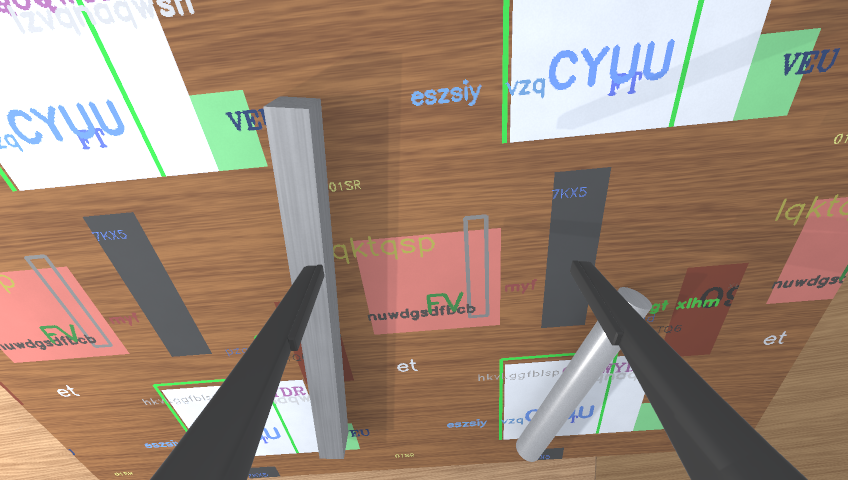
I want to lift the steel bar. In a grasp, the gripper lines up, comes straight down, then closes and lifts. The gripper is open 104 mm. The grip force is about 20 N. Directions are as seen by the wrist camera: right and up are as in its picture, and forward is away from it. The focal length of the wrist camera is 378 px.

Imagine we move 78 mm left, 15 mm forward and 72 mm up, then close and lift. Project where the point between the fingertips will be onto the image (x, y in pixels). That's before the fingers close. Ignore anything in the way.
[277, 108]

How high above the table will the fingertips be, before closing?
7 mm

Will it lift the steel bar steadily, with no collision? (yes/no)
no

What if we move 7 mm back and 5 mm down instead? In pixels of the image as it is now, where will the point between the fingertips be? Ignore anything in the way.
[448, 282]

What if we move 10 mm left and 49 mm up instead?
[423, 151]

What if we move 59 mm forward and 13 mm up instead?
[441, 238]

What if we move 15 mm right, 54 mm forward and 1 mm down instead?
[468, 262]
